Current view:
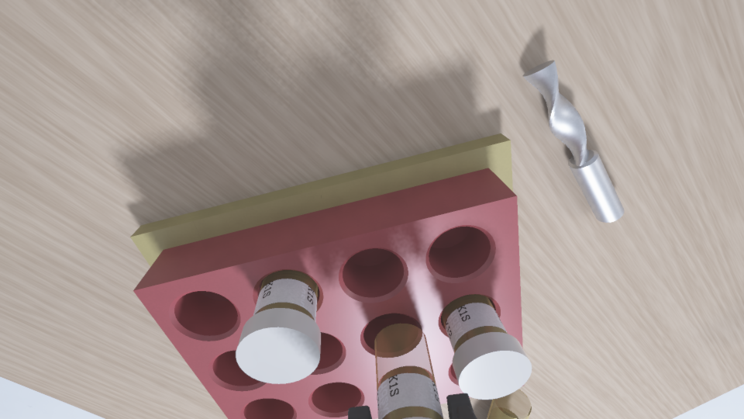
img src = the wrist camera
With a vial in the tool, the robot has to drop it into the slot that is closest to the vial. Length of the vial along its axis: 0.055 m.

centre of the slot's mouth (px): (391, 336)
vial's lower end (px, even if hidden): (400, 340)
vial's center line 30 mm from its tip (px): (408, 401)
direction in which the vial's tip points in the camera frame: [-0.02, -0.45, 0.89]
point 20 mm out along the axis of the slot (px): (398, 373)
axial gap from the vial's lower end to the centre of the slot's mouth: 2 mm
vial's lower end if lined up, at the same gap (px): (392, 340)
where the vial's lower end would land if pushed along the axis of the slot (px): (399, 337)

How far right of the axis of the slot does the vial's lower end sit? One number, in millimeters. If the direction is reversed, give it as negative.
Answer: 4

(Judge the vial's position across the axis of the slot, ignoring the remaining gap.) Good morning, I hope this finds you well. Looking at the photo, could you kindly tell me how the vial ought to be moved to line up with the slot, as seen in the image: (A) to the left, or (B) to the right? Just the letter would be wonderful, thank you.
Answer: A

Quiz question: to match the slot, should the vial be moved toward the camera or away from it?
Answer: Toward it

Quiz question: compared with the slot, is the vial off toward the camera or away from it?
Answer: Away from it

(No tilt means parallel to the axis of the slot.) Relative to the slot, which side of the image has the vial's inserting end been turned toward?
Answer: Right

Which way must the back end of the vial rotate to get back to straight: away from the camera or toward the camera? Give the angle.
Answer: Away from the camera, 2°
